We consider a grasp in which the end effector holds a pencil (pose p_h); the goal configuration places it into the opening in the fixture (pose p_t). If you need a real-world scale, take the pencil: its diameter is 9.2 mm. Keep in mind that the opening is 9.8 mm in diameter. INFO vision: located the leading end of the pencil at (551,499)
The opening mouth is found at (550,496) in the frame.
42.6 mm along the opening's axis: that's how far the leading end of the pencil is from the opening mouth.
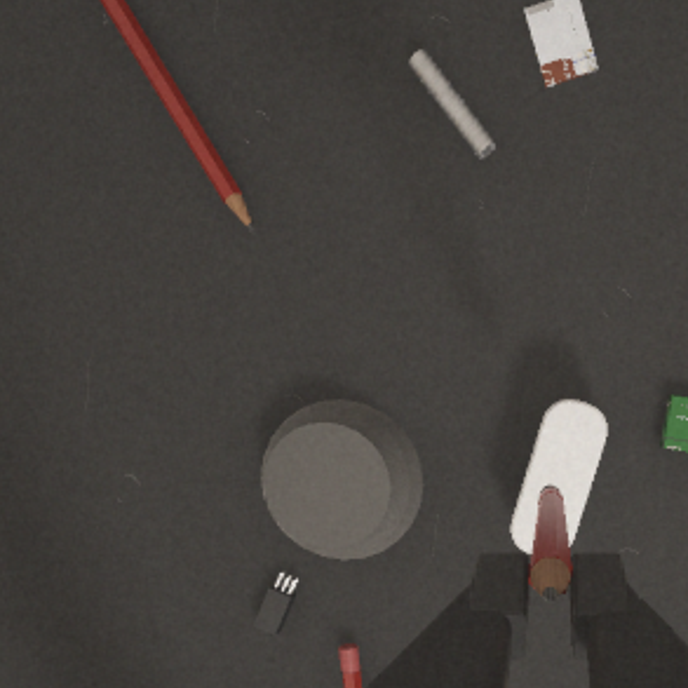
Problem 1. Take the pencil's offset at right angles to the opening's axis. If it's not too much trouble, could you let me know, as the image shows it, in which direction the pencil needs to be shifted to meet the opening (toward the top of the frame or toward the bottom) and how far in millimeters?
Toward the bottom of the frame, 4 mm
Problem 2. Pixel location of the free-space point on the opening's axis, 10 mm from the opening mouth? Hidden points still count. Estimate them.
(550,498)
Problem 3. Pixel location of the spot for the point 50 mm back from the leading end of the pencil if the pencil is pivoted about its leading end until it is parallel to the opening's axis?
(550,520)
